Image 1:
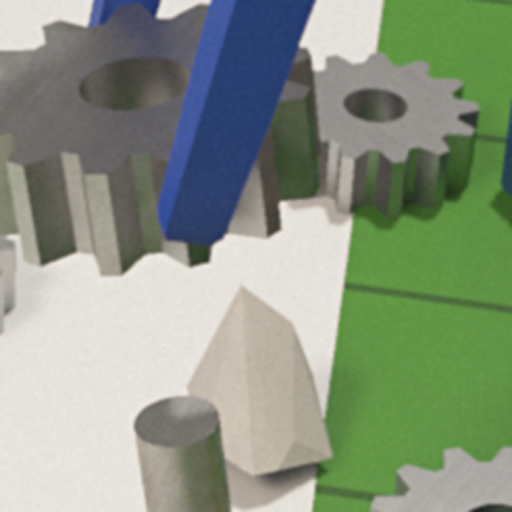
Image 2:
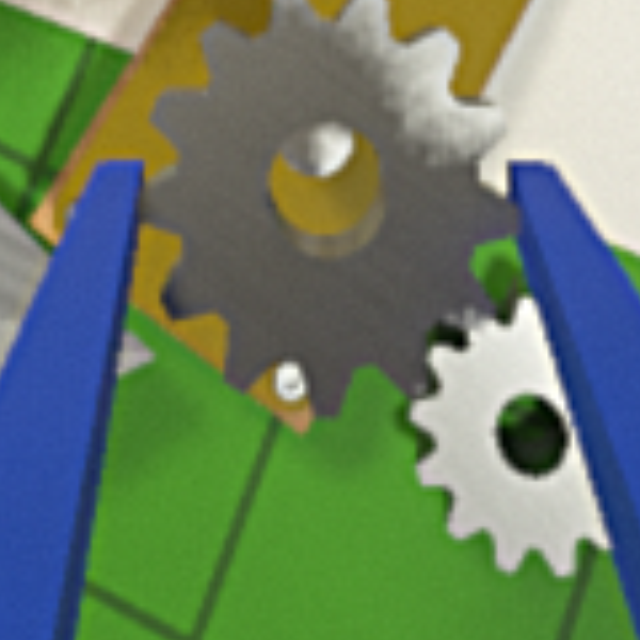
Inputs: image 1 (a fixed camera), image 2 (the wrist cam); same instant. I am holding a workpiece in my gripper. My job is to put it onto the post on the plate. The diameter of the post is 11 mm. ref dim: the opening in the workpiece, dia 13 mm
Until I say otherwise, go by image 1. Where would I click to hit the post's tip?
[176, 420]
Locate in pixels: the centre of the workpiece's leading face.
[148, 181]
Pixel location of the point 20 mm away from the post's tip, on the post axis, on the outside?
[157, 289]
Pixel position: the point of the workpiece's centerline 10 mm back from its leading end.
[138, 107]
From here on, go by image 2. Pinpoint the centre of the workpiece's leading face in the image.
[323, 172]
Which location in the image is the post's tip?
[314, 132]
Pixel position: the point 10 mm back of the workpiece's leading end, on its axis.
[326, 184]
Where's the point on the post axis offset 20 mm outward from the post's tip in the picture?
[319, 149]
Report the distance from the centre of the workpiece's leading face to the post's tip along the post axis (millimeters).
35.3
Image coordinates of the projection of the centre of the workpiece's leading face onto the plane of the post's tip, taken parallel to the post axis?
[313, 138]
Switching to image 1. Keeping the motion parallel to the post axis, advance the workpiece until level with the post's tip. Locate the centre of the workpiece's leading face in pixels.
[182, 420]
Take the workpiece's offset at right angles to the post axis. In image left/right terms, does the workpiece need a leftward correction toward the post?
Yes
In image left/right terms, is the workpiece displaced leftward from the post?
No
